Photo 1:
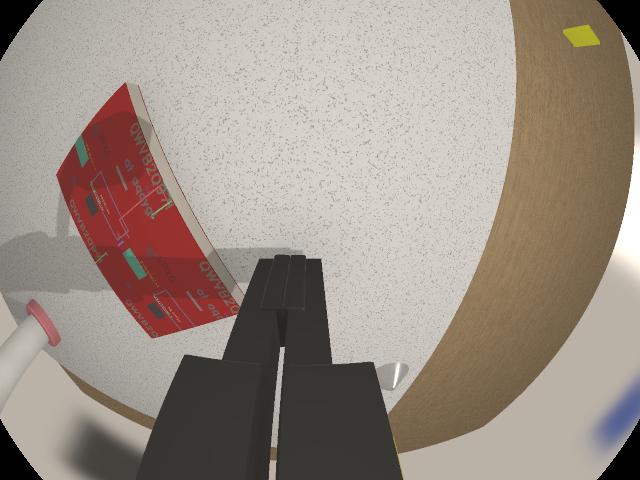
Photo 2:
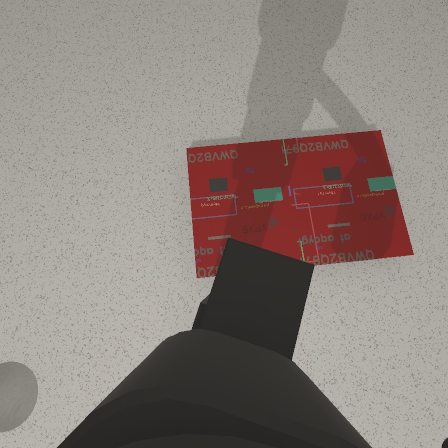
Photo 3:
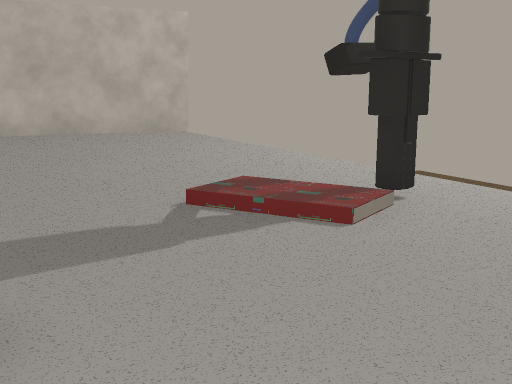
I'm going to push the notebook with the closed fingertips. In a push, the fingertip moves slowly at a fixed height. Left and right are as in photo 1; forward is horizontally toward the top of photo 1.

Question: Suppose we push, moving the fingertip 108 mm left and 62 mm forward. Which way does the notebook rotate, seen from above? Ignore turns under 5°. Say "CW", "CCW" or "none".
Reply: CCW

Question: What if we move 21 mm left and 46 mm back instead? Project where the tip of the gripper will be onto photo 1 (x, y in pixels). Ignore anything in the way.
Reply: (263, 332)

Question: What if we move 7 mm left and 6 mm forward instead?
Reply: (277, 262)

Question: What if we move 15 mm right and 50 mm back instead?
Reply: (318, 335)
